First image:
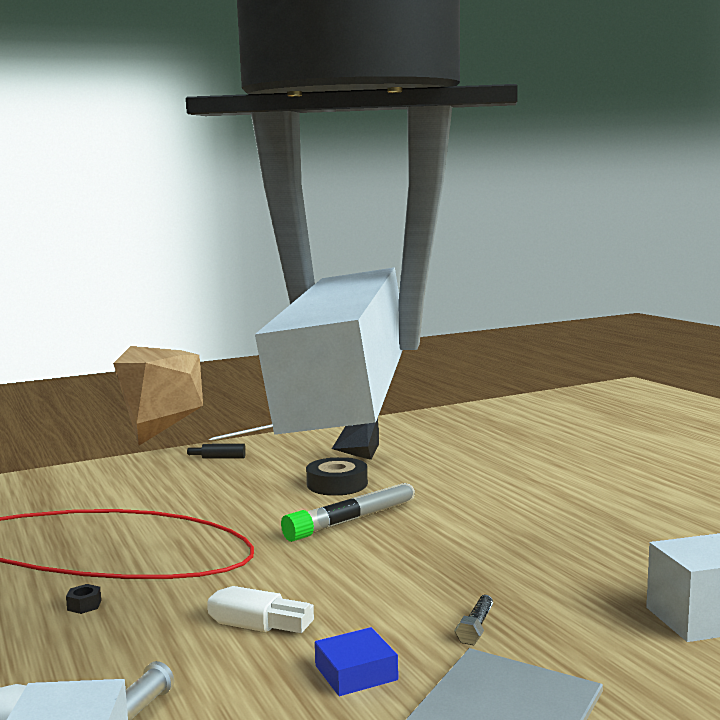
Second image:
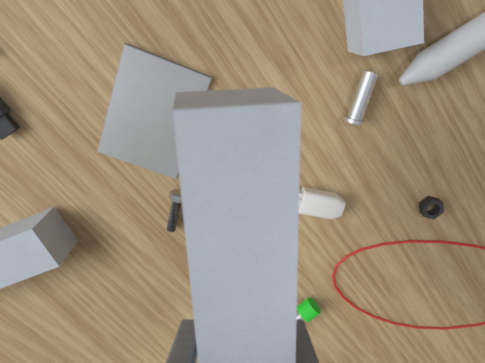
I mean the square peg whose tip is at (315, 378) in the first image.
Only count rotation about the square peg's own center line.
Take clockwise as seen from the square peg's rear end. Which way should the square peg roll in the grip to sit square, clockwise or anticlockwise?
Anticlockwise
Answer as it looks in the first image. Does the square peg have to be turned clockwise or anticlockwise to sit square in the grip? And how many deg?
8.0 deg clockwise
